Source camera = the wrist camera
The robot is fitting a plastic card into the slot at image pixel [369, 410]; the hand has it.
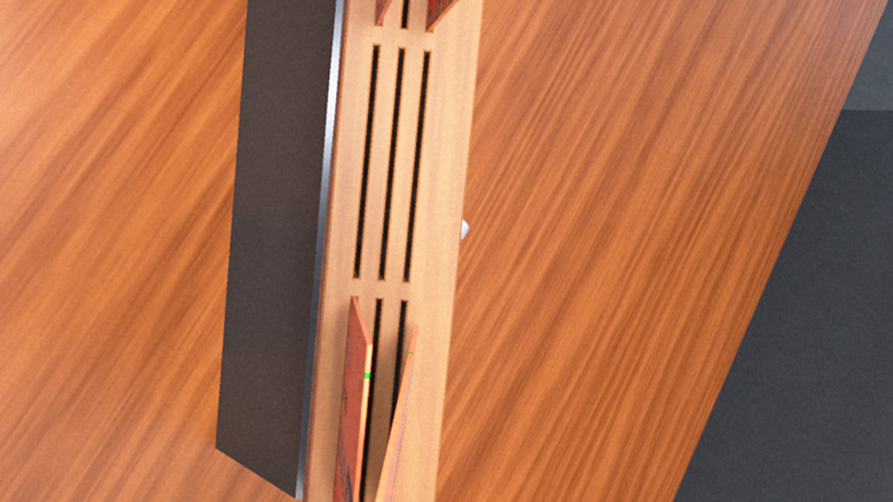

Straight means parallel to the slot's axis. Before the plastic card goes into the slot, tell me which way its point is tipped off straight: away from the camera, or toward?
Toward
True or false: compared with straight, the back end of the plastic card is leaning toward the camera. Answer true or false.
false
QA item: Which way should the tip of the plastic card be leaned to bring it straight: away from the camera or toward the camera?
The tip should be leaned 2° away from the camera.
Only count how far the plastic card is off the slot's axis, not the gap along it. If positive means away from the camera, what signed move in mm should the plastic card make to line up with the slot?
-6 mm
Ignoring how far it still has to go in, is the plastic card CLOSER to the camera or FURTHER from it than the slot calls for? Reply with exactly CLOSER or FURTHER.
FURTHER
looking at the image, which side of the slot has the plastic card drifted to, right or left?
right
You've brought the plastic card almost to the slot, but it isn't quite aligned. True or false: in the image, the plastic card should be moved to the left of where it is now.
True
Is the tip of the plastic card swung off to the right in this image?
Yes.
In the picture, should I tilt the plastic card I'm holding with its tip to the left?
Yes
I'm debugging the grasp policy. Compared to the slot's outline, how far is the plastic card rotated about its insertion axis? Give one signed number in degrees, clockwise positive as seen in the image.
2°
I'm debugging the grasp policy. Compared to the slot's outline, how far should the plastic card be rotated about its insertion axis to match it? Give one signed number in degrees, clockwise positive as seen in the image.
-2°
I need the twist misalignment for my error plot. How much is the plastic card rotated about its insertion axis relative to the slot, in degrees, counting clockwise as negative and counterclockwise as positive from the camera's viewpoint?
-2°
